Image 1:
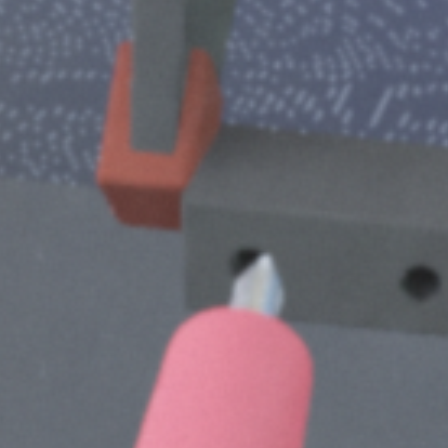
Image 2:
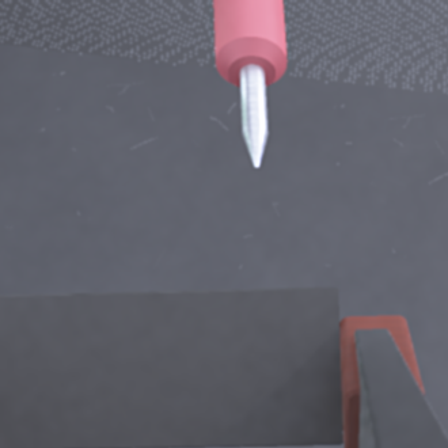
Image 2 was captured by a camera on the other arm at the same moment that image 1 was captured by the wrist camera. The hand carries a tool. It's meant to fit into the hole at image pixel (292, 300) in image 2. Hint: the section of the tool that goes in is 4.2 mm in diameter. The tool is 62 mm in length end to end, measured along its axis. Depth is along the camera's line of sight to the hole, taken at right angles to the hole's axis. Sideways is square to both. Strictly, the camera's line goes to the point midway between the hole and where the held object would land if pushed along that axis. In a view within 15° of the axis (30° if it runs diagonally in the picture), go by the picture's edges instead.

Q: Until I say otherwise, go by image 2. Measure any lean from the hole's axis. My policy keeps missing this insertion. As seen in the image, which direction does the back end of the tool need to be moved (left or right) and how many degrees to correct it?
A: Right, 3 degrees
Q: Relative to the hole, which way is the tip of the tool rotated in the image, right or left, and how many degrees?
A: Right, 3 degrees
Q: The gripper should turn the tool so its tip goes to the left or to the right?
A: So the tip goes to the left.
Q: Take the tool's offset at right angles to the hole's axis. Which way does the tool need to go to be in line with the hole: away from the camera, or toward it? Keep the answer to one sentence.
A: It needs to go away from the camera.
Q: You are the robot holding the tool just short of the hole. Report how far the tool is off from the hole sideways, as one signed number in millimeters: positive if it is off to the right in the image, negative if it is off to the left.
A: -6 mm
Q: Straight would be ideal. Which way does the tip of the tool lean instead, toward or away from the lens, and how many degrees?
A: Toward the lens, 3°
